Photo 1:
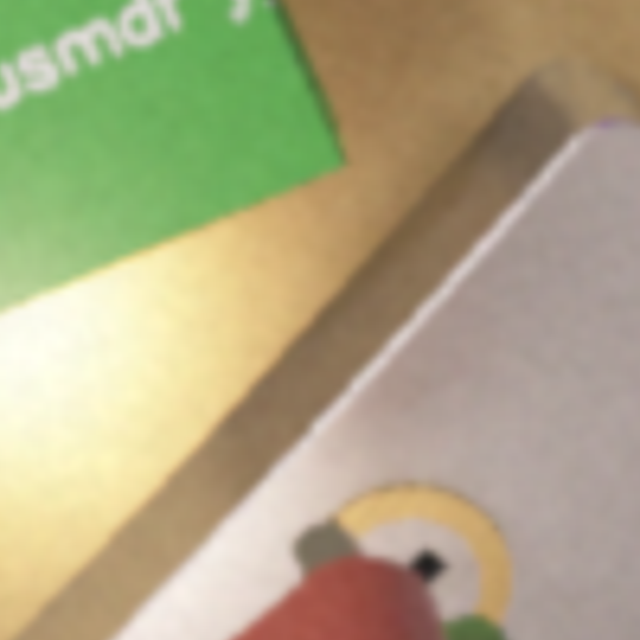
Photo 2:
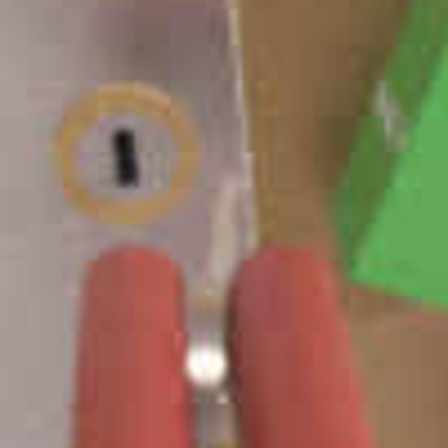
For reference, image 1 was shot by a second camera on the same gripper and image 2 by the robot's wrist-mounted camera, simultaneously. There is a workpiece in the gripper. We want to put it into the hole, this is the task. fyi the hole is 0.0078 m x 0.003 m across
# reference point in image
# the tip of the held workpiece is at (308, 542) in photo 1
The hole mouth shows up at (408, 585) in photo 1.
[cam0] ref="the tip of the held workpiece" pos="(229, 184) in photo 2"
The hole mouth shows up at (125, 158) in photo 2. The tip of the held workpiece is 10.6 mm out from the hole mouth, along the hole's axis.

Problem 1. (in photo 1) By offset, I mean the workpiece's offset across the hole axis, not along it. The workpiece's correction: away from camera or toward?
Away from the camera.
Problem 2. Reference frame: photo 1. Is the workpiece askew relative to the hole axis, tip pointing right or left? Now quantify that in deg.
Unclear from this view: somewhere between 21 degrees left and 14 degrees right. I'd look again from closer, or from another side.
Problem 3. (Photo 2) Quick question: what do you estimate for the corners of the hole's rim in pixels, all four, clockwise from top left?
(110, 131), (133, 129), (140, 185), (117, 187)
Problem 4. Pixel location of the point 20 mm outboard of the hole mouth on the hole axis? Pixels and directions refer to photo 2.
(125, 222)
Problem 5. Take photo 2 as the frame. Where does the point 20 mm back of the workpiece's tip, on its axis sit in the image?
(219, 274)
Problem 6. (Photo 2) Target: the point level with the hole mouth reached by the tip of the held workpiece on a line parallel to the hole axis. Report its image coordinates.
(225, 152)
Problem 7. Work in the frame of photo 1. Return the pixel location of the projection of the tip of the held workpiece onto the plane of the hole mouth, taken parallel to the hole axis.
(303, 497)
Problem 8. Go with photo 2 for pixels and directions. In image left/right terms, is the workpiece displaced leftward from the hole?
No
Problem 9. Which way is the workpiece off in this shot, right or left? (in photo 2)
It's off to the right.
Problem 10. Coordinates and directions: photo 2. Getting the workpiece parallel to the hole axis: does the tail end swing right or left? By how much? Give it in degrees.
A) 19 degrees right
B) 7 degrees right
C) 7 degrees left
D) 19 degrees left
B
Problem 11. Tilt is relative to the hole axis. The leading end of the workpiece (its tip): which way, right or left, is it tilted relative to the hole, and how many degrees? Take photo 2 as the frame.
Right, 7°
